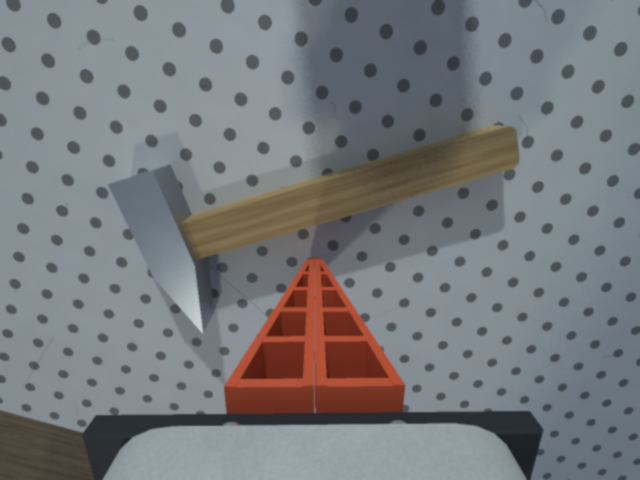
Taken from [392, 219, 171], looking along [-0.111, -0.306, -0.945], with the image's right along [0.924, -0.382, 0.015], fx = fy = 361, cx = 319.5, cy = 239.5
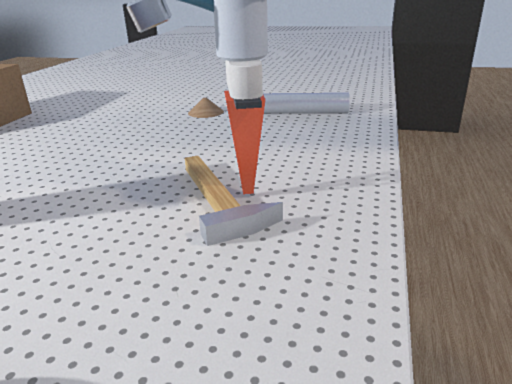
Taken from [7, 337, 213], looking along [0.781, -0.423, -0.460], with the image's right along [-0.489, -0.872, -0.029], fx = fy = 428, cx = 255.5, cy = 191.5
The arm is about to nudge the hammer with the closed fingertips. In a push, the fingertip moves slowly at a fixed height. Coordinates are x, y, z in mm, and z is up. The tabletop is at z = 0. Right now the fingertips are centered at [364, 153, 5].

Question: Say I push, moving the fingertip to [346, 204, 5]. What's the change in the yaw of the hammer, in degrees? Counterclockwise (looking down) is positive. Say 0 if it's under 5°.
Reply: 39

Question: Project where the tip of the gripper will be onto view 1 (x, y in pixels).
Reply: [235, 188]
